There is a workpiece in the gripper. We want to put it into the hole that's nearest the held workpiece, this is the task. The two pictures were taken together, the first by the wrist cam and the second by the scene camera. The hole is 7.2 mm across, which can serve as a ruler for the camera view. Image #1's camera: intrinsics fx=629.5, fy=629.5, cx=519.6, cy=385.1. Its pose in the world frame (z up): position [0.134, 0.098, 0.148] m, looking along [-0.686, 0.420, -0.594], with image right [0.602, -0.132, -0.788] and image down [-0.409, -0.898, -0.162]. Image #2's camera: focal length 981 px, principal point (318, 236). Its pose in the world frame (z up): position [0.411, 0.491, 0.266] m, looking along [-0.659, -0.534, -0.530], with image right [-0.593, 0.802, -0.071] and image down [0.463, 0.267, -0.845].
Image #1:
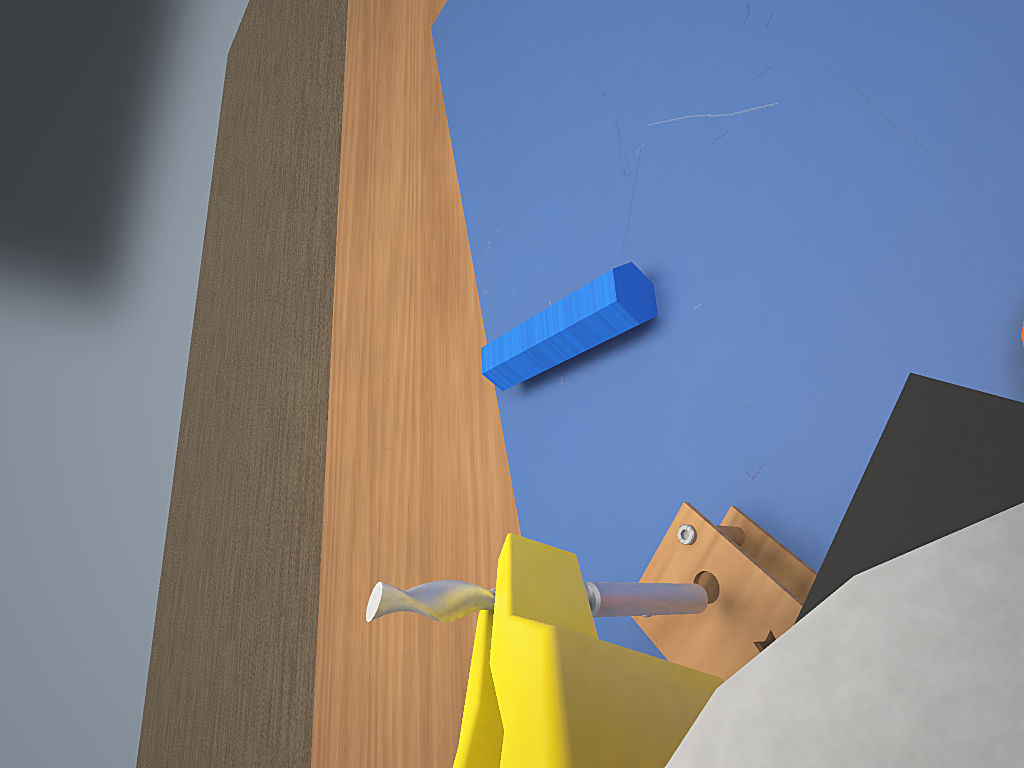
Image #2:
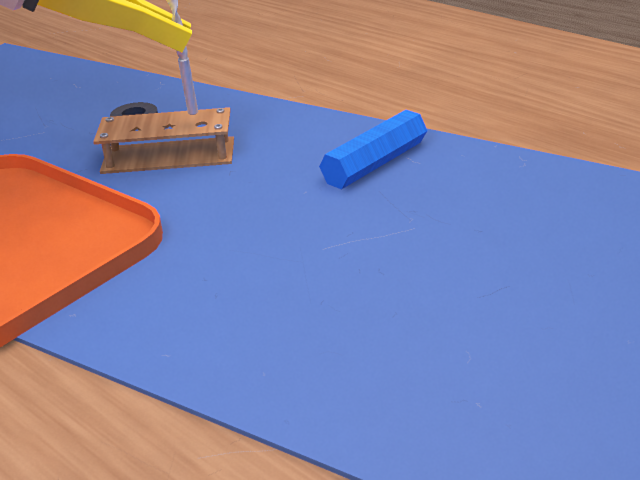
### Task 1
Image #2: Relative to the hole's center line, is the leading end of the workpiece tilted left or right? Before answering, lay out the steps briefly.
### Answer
Leading end at (193, 113)
50 mm back along its center line: (178, 33)
If it were straight, that would be at (180, 30)
The difference has a component of 2.5 px left
At about 1.82 px/mm, that's 2.5 / 1.82 = 1.4 mm
Its rear end leans asin(1.4 / 50) = 2° that way, so its leading end points right
Answer: Right
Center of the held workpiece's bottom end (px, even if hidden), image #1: (697, 598)
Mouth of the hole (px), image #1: (706, 587)
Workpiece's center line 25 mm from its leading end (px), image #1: (621, 599)
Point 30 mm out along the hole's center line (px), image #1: (614, 591)
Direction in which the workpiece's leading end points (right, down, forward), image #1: [0.75, 0.21, 0.62]
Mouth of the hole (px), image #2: (201, 124)
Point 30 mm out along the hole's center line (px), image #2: (194, 76)
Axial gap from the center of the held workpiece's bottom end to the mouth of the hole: 7.8 mm
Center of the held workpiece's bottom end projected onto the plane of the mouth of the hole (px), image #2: (195, 125)
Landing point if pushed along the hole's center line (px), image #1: (718, 597)
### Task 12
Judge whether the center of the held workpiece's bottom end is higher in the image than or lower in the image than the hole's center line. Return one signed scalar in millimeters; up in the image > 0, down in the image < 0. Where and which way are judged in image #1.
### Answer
-2.3
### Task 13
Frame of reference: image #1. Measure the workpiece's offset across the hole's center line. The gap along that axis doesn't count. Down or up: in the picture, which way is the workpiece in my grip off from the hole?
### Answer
down
